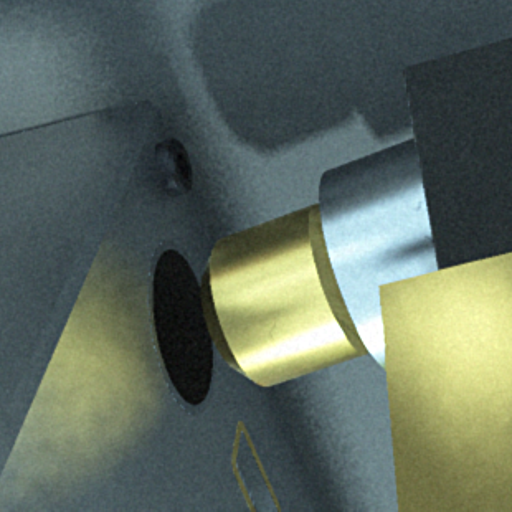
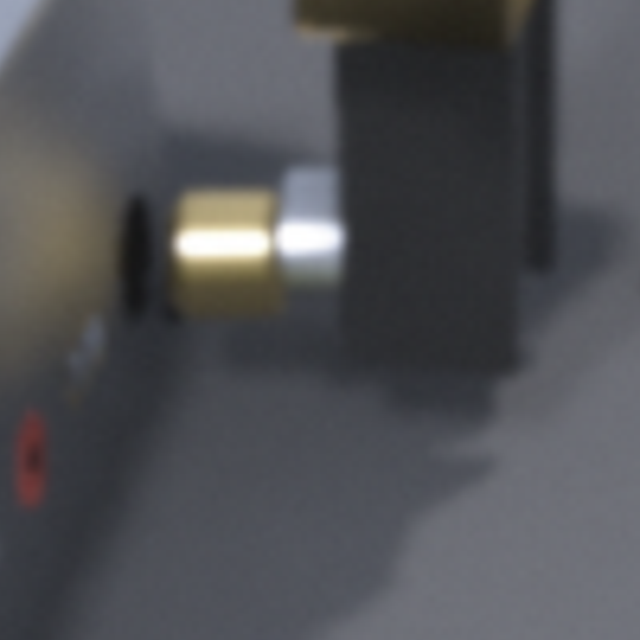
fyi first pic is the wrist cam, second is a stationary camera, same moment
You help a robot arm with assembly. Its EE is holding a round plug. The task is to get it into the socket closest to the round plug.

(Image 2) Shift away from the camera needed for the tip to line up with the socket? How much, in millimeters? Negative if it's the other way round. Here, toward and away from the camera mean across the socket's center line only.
0
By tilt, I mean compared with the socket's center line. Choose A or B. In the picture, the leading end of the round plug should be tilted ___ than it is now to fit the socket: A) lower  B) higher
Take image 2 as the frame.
B
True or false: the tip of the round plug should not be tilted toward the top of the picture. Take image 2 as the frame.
False
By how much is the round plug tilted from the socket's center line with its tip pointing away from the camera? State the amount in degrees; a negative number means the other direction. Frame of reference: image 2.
-7
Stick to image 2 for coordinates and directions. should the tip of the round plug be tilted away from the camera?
yes
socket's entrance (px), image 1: (183, 326)
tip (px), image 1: (226, 317)
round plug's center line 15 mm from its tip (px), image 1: (374, 266)
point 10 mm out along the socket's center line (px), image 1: (284, 304)
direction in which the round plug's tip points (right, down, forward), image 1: [-0.91, 0.35, 0.24]
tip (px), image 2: (171, 257)
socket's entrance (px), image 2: (135, 256)
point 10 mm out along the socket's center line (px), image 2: (219, 260)
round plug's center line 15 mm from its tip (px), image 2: (301, 254)
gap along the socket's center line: 4 mm
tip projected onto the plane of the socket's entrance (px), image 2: (135, 255)
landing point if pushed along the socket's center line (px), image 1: (183, 326)
